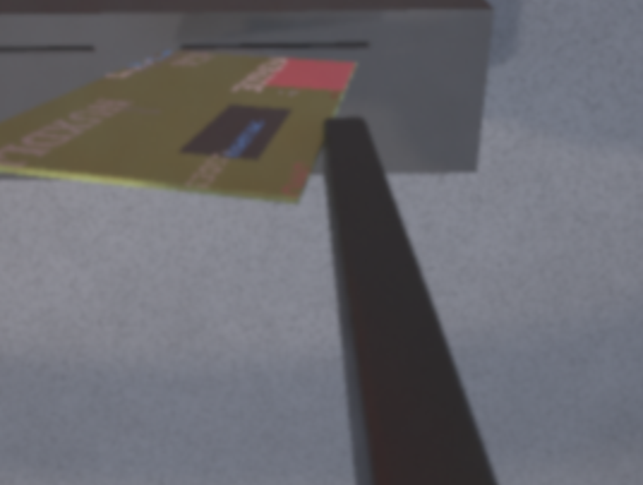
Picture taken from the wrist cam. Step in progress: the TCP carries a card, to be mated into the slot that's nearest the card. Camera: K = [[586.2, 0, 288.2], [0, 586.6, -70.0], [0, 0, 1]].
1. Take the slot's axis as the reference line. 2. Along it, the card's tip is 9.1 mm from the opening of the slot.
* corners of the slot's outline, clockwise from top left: (183, 45), (365, 43), (365, 47), (184, 50)
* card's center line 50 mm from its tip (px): (193, 106)
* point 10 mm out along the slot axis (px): (274, 64)
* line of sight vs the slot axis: 28 degrees
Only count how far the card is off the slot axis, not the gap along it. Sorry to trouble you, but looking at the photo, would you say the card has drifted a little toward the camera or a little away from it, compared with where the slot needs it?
toward
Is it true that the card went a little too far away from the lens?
No
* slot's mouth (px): (274, 46)
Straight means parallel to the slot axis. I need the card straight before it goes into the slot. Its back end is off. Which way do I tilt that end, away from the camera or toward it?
Away from the camera.
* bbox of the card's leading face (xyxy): [169, 50, 350, 65]
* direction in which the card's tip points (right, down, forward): [0.19, 0.03, 0.98]
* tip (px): (257, 57)
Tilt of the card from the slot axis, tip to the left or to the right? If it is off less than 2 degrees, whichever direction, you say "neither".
right
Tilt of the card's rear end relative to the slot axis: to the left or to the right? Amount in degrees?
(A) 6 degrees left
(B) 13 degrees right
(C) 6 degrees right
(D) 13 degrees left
D
